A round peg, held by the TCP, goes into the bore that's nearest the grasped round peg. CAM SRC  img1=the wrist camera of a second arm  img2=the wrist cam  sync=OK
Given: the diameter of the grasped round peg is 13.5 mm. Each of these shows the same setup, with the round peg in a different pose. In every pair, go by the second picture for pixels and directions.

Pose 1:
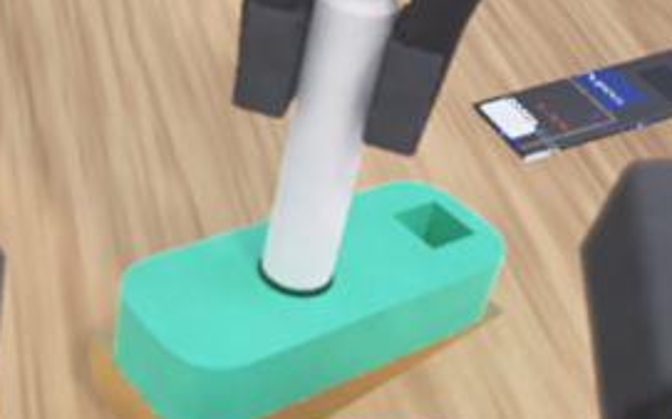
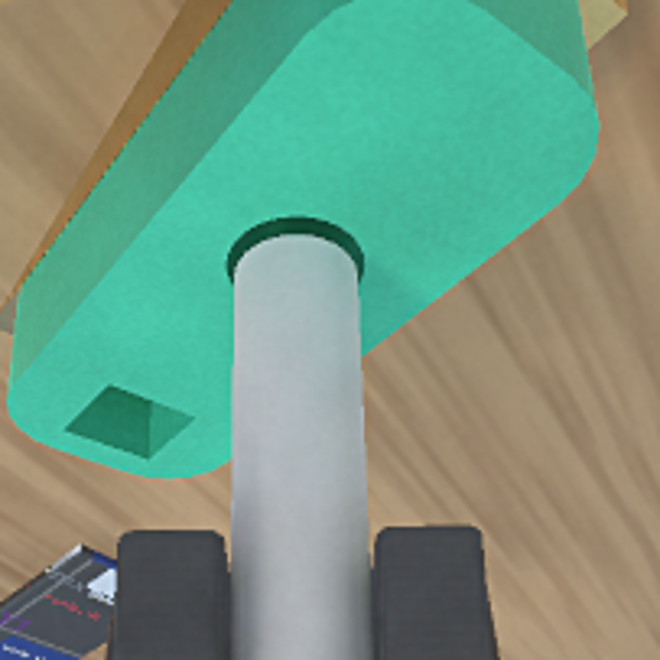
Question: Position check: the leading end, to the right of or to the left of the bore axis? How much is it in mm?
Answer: 0 mm

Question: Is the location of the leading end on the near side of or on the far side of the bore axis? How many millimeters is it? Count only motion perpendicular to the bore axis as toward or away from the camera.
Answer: 0 mm

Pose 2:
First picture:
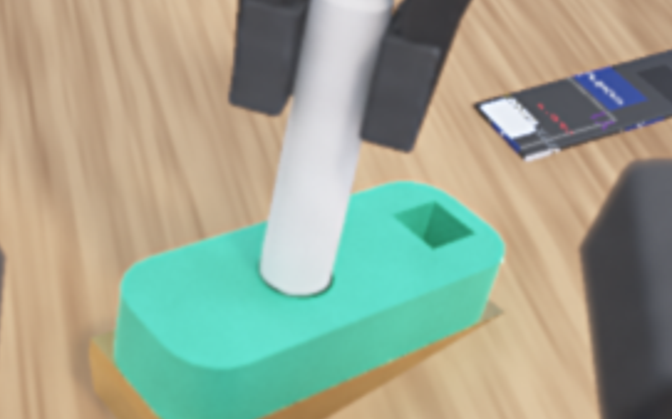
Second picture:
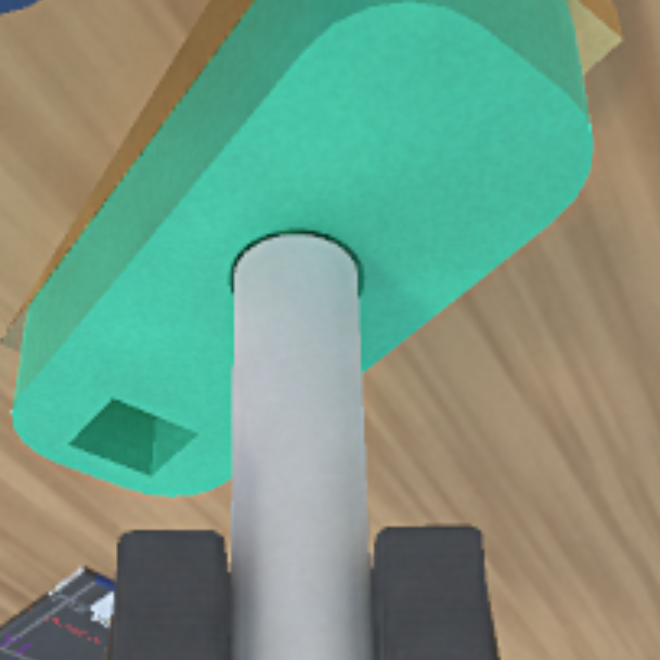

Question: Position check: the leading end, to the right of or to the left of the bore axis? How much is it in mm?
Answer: 0 mm

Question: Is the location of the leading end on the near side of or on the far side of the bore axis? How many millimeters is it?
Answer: near side, 2 mm

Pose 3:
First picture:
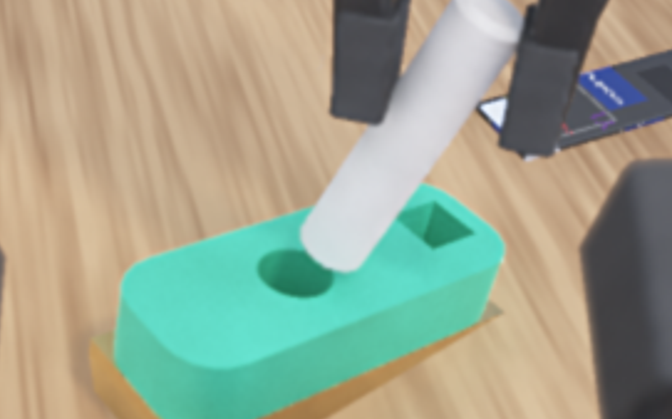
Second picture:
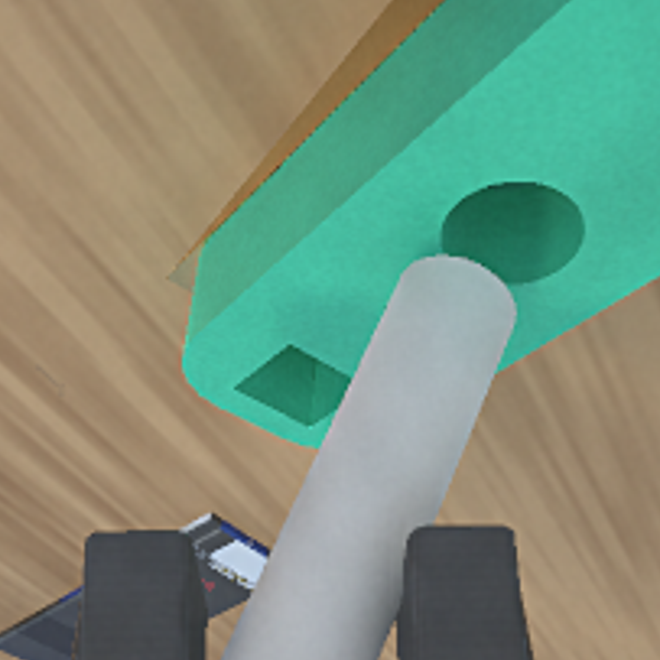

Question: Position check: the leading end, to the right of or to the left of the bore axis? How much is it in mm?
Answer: left, 5 mm

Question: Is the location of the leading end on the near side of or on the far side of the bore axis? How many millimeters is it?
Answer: far side, 4 mm

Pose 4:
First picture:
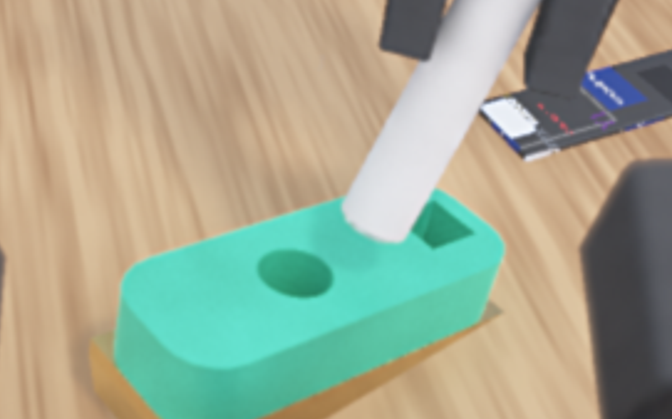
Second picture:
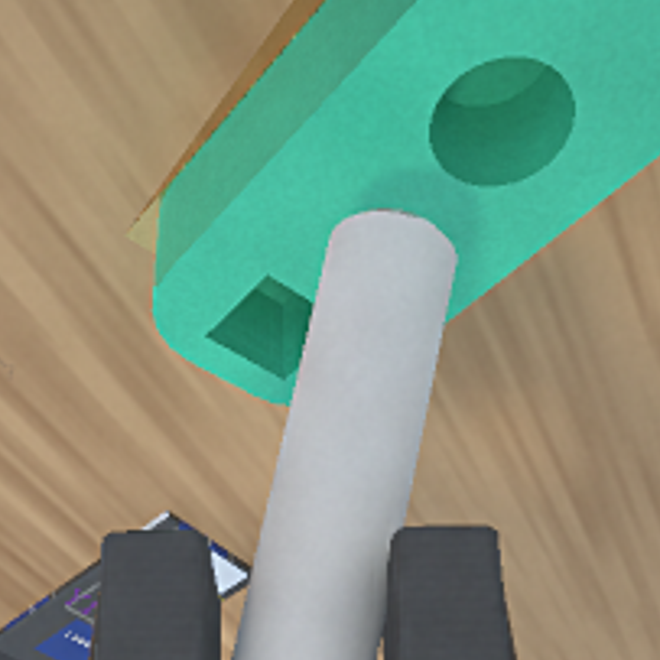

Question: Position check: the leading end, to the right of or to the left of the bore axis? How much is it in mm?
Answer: left, 12 mm

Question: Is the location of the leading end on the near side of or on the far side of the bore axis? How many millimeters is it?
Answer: far side, 3 mm
